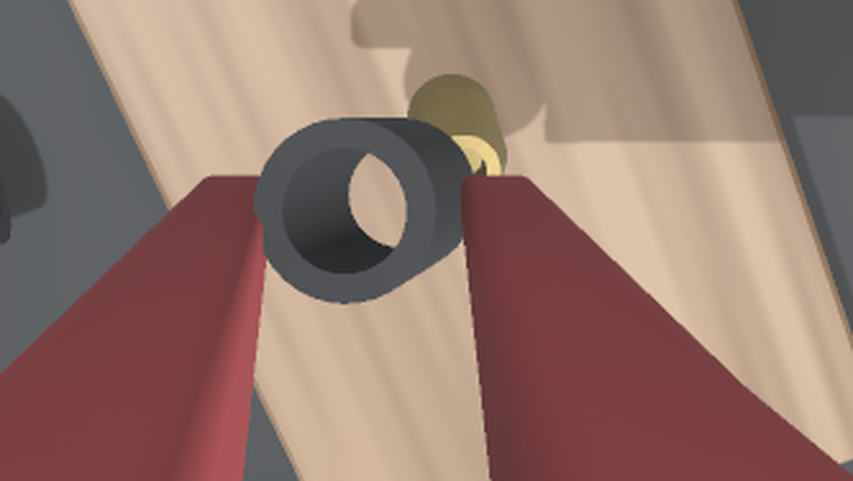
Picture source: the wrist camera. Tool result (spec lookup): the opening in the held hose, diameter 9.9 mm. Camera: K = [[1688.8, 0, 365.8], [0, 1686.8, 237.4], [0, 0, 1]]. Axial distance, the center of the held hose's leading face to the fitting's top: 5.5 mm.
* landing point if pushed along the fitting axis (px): (398, 176)
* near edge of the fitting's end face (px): (457, 135)

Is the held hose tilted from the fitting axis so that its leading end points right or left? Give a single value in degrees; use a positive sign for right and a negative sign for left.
+8.2

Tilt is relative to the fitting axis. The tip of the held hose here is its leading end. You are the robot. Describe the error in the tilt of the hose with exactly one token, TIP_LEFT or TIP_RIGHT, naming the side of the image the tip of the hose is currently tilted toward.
TIP_RIGHT
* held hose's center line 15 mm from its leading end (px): (372, 203)

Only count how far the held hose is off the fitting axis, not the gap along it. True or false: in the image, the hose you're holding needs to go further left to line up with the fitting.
False

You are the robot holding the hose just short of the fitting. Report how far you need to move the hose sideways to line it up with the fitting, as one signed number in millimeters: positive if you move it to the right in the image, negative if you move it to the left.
+6 mm
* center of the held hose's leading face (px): (400, 195)
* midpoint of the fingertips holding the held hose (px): (366, 197)
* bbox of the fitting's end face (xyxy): [424, 135, 500, 207]

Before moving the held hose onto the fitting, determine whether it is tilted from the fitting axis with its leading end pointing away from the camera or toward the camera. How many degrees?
17.6° away

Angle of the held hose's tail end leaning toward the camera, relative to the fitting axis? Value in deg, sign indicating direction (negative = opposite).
+17.6
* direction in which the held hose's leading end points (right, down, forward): [0.18, -0.07, 0.98]
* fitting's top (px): (462, 171)
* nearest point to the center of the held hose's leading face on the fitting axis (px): (466, 189)
